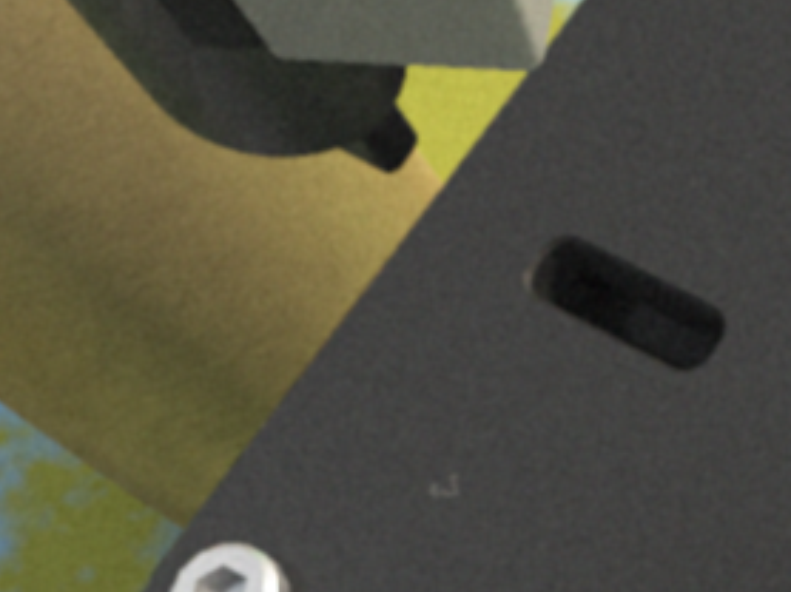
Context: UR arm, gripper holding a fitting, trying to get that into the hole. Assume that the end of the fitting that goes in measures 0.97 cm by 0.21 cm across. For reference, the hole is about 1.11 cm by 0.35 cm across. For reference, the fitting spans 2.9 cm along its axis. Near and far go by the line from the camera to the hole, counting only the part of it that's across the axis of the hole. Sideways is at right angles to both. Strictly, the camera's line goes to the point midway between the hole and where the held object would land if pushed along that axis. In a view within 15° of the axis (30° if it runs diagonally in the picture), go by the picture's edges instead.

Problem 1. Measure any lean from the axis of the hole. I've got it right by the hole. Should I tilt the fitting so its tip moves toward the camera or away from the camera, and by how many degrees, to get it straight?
Tip toward the camera, 6°
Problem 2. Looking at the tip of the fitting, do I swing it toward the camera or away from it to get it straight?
Toward
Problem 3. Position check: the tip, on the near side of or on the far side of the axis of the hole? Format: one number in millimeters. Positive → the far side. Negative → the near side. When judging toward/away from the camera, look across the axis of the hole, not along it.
-1.6
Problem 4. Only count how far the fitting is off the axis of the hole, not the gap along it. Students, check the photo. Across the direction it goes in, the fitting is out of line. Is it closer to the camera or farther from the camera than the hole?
Closer
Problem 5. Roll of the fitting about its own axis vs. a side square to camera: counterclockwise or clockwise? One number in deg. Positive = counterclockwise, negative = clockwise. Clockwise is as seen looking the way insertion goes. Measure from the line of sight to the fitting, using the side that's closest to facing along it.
22
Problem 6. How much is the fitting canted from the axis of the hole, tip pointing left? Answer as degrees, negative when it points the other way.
2
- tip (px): [315, 108]
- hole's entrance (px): [624, 302]
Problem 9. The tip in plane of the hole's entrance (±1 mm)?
no
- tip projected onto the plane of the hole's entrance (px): [553, 389]
